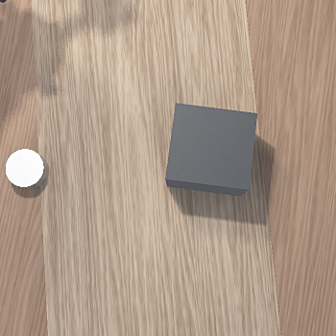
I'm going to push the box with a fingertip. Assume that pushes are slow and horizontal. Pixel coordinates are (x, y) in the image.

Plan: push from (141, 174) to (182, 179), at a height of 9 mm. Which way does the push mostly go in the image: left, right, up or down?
right

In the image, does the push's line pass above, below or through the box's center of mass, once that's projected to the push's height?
Below it

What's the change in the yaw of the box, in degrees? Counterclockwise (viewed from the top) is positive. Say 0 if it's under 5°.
18
